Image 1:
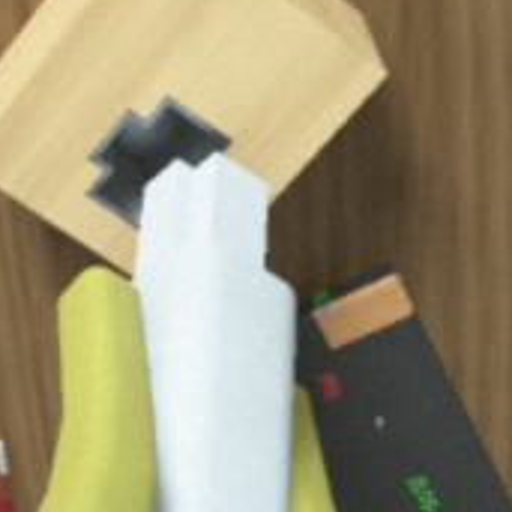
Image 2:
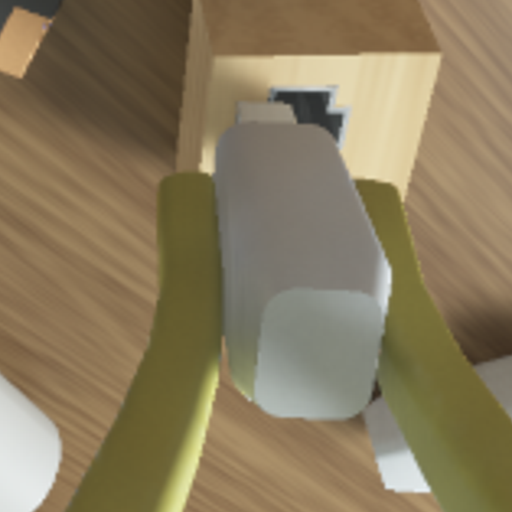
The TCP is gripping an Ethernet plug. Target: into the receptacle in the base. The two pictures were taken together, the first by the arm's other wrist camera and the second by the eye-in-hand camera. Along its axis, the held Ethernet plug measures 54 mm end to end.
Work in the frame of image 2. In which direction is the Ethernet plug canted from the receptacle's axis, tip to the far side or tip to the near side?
far side
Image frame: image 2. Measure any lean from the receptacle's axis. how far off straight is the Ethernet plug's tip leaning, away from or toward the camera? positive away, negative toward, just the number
+19°
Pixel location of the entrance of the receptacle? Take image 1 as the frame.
(158, 167)
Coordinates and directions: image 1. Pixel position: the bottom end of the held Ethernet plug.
(203, 198)
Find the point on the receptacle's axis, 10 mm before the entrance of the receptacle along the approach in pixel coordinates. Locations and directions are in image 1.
(162, 211)
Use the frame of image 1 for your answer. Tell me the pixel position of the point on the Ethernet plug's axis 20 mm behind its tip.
(191, 346)
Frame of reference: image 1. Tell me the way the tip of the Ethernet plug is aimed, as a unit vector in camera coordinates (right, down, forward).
[0.16, -0.78, 0.60]
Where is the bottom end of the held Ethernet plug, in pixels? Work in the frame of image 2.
(258, 145)
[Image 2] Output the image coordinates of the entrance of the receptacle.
(296, 129)
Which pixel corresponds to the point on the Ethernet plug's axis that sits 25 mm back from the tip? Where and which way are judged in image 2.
(281, 226)
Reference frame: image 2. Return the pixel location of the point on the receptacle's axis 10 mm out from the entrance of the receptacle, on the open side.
(311, 180)
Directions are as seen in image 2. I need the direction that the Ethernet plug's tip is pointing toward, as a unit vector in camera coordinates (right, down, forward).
[0.03, -0.44, 0.90]
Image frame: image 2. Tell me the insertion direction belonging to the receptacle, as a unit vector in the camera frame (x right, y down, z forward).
[-0.06, -0.70, 0.72]
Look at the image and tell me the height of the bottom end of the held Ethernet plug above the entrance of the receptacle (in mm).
2
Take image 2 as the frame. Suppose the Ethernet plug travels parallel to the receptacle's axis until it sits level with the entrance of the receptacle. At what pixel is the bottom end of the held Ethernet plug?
(255, 135)
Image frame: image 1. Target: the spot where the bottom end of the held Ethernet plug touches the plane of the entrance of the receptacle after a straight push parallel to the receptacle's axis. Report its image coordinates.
(202, 189)
